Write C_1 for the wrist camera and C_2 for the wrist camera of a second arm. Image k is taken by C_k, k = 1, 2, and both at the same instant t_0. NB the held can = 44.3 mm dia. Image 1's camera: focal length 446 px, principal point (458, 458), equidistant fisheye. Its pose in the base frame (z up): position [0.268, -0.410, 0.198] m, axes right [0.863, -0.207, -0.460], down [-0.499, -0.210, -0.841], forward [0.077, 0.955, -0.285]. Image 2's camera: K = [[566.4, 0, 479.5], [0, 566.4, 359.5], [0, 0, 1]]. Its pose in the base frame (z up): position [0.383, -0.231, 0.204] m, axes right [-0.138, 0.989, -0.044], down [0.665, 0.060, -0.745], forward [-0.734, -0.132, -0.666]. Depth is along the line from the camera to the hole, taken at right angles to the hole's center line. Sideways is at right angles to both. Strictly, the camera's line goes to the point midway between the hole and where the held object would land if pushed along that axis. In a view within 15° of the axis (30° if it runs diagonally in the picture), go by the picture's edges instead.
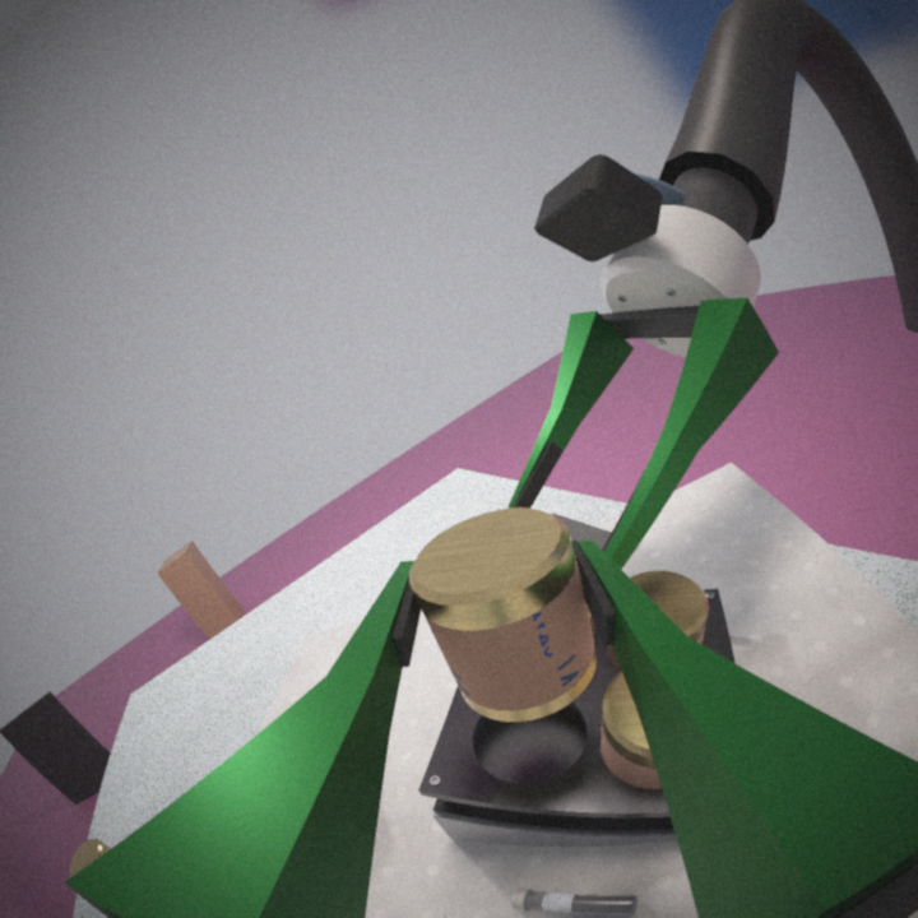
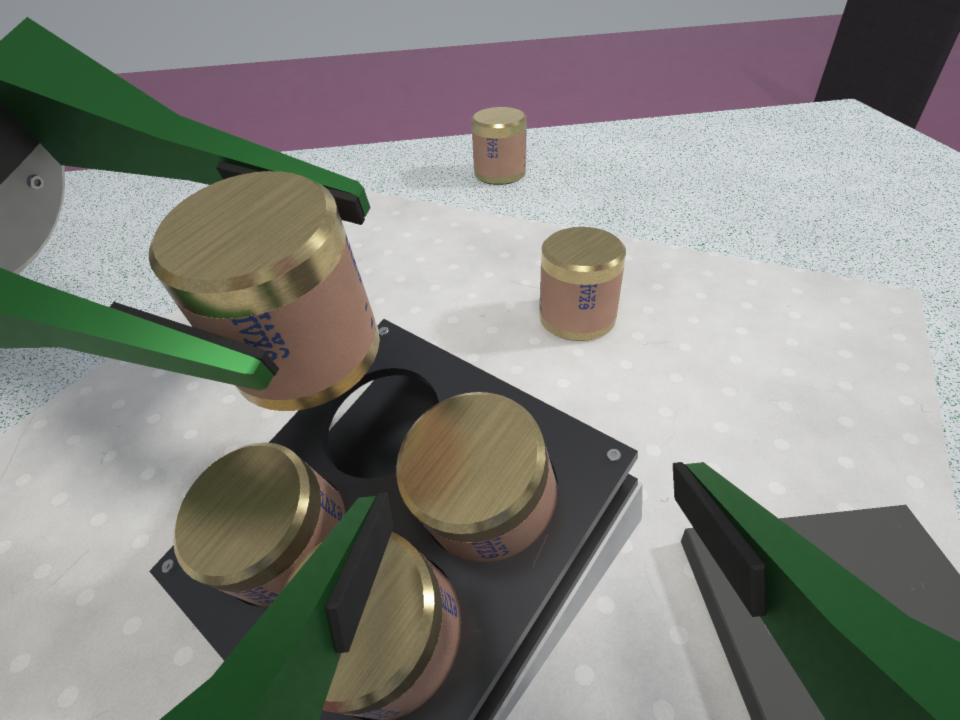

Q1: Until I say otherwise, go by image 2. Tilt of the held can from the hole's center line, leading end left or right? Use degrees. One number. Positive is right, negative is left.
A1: -8
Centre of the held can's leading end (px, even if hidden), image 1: (528, 670)
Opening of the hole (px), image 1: (529, 734)
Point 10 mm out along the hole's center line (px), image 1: (527, 722)
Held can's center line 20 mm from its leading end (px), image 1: (513, 626)
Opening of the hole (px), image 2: (379, 419)
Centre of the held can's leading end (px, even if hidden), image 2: (308, 353)
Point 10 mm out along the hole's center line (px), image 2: (369, 406)
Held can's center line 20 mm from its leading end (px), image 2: (284, 306)
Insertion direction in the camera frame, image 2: [0.22, 0.56, 0.80]
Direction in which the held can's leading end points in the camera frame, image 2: [0.09, 0.63, 0.77]
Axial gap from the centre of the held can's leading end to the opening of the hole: 47.2 mm
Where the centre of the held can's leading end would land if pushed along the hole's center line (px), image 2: (367, 426)
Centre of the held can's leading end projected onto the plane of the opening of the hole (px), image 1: (539, 739)
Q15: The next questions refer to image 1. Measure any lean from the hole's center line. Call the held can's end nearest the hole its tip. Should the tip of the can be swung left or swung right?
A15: It should be swung left.
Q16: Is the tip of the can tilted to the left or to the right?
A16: The tip is tilted to the right.
